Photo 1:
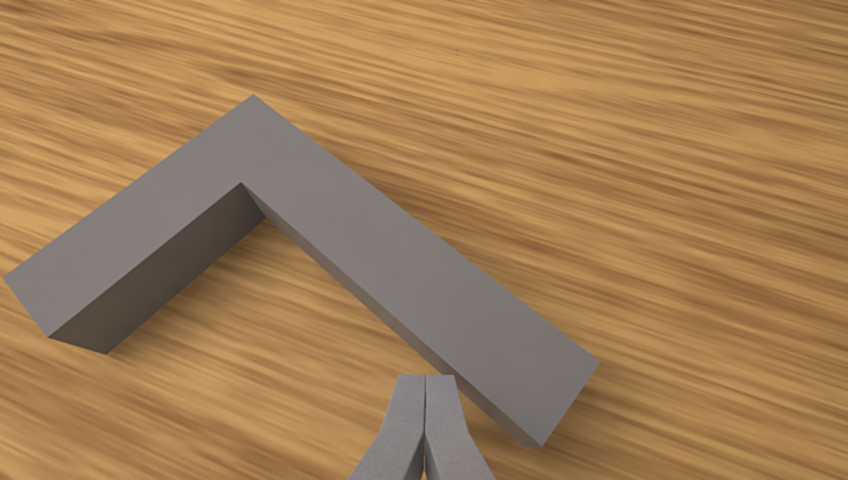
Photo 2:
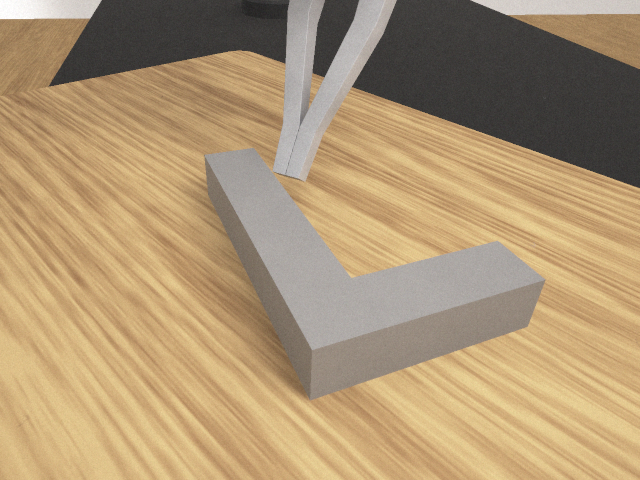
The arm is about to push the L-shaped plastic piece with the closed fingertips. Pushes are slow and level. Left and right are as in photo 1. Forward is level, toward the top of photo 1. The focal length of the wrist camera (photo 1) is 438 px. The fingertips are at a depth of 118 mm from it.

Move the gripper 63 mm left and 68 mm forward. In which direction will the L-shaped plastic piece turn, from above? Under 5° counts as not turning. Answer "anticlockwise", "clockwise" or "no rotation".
no rotation

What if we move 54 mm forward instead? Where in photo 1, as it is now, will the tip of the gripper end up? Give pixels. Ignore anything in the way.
[425, 216]
